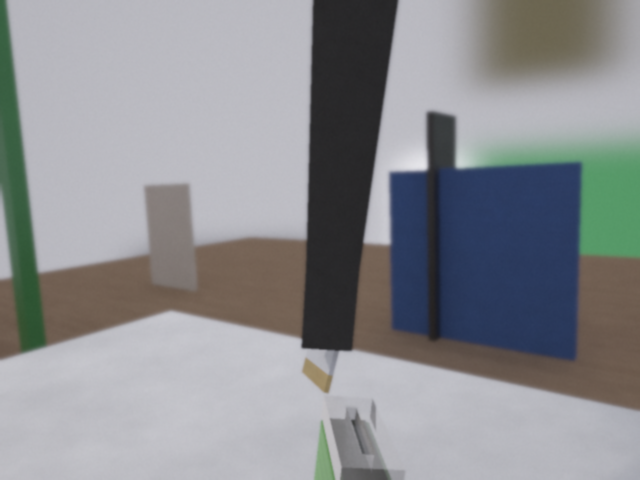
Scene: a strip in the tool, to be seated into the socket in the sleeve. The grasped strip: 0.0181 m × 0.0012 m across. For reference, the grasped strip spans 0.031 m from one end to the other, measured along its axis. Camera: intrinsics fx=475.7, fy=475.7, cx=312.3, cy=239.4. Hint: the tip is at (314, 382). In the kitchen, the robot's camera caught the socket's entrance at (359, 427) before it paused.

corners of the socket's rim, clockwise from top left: (346, 405), (356, 406), (374, 453), (362, 453)
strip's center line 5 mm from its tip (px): (319, 361)
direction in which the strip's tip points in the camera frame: [-0.25, 0.96, -0.09]
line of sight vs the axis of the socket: 62.2°
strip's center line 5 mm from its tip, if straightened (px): (316, 362)
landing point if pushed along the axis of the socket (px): (312, 397)
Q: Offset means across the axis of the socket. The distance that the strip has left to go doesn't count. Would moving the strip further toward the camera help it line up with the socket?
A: Yes
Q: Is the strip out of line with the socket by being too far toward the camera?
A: No
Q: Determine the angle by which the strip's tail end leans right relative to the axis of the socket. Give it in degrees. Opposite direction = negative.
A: 7.1
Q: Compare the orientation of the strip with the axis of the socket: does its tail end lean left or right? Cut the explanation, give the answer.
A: right
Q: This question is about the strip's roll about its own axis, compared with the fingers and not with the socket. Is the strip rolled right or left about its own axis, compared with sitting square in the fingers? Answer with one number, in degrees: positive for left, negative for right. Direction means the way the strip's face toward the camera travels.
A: -14.2
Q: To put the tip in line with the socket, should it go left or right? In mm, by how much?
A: 11.3 mm right
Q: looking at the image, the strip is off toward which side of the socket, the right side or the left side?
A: the left side
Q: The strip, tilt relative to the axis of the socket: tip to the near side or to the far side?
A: near side
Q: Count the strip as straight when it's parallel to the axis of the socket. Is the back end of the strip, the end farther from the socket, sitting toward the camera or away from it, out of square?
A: Away from it
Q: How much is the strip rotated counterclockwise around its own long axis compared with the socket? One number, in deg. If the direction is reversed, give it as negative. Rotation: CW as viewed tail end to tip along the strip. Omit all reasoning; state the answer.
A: 10.2
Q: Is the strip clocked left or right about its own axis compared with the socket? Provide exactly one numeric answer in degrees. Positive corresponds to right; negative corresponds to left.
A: 10.2
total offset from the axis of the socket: 15.7 mm
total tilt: 14.8°
